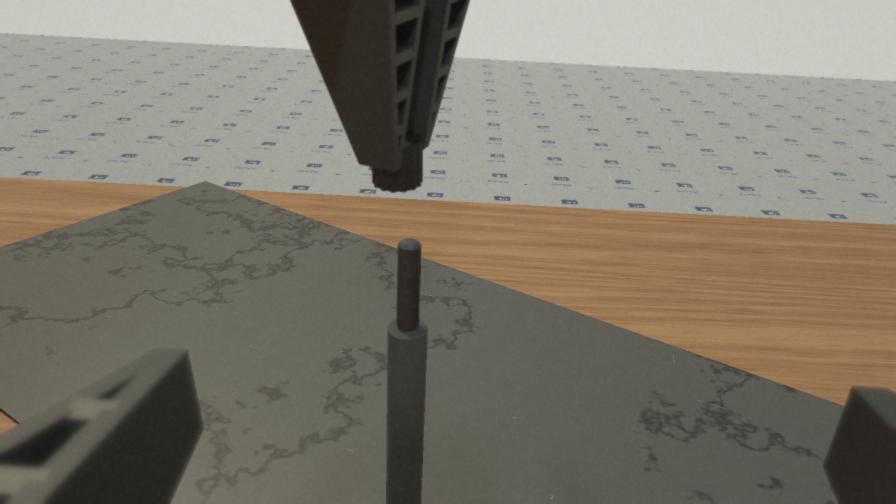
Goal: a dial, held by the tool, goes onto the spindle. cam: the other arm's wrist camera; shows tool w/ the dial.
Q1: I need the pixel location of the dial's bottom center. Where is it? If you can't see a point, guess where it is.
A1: [397, 182]

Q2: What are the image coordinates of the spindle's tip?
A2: [409, 241]

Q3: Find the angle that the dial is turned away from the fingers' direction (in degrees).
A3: 0 deg

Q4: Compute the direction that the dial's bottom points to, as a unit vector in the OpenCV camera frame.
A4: [-0.02, 0.87, 0.49]

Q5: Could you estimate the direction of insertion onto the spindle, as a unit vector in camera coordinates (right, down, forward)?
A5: [-0.05, 0.90, 0.44]

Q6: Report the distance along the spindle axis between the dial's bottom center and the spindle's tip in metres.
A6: 0.0198 m

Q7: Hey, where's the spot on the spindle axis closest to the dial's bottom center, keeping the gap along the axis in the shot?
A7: [410, 184]

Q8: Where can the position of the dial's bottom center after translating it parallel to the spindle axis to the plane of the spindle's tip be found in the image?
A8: [396, 239]

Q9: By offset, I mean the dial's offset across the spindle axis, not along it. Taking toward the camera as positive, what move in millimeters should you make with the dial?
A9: 2.0 mm

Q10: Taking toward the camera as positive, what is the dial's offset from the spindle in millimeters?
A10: -2.0 mm

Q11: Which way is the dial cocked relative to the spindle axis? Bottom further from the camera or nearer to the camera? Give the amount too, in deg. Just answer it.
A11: Further, 4 deg

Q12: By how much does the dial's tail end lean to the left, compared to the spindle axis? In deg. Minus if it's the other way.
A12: 2

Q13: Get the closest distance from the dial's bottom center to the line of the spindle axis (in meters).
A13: 0.0046 m
